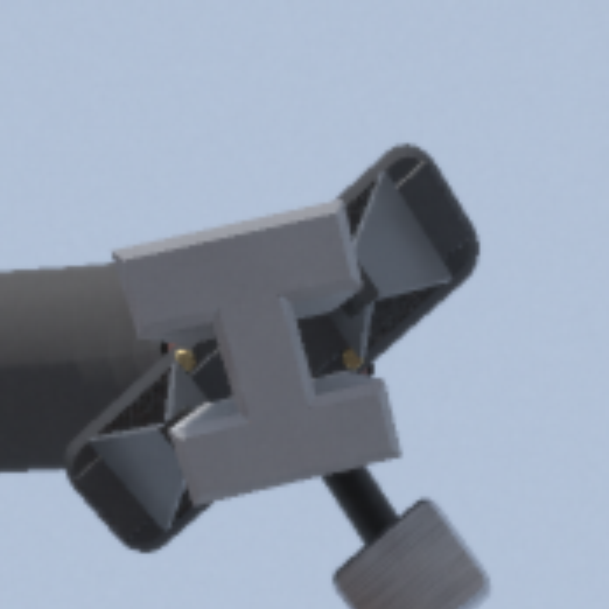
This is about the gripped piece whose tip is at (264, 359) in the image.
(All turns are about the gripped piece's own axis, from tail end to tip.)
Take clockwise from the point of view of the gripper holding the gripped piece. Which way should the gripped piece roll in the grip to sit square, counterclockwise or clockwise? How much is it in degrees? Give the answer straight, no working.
Clockwise, 24.7 deg
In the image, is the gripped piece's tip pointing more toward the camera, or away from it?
Toward
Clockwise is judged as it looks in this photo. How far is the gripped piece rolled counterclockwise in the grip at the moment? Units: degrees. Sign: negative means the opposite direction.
-24.7
